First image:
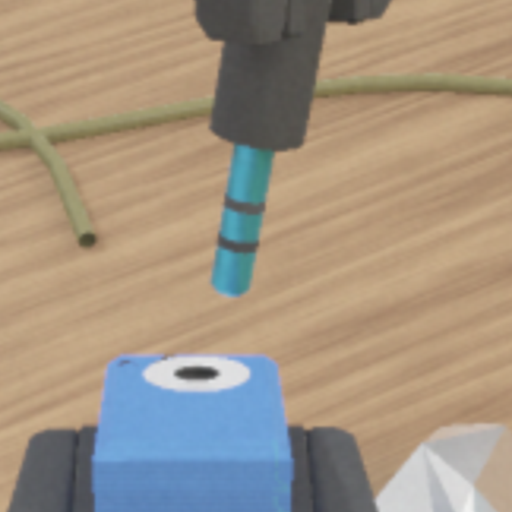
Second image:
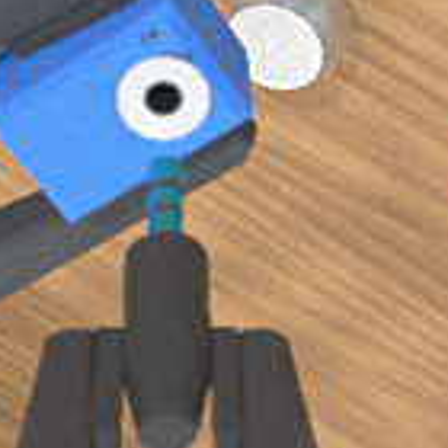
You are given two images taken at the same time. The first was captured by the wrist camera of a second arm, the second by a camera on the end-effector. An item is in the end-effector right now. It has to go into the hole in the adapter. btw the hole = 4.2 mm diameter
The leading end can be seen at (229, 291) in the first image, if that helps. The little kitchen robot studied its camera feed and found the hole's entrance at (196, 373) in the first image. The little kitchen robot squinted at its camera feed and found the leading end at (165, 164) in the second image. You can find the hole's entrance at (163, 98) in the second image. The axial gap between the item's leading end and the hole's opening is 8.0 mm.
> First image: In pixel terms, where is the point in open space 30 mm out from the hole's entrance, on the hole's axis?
(195, 28)
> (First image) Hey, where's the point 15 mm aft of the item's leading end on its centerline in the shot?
(258, 123)
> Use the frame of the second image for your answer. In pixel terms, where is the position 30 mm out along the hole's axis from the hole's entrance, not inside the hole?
(162, 256)
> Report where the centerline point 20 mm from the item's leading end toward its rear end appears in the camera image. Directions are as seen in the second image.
(166, 306)
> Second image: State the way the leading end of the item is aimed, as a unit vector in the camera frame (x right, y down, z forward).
[-0.01, -0.70, 0.71]
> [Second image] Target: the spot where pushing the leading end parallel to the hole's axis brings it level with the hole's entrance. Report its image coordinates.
(165, 126)
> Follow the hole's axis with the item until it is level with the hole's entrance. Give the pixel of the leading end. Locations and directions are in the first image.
(228, 379)
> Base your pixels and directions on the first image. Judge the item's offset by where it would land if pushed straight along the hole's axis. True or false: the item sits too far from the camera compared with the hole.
False
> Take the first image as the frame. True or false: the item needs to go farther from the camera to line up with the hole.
True
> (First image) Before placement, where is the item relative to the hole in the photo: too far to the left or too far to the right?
It's too far to the right.
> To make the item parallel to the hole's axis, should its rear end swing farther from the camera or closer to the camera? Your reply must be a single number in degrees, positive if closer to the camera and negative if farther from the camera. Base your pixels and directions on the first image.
-6
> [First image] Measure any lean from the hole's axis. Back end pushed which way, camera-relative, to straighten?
Away from the camera.
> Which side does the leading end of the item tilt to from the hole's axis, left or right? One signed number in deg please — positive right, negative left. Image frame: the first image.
-9
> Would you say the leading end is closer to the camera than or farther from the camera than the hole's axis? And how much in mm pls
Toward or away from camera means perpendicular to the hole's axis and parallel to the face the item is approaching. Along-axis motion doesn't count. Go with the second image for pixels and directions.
3.2 mm farther
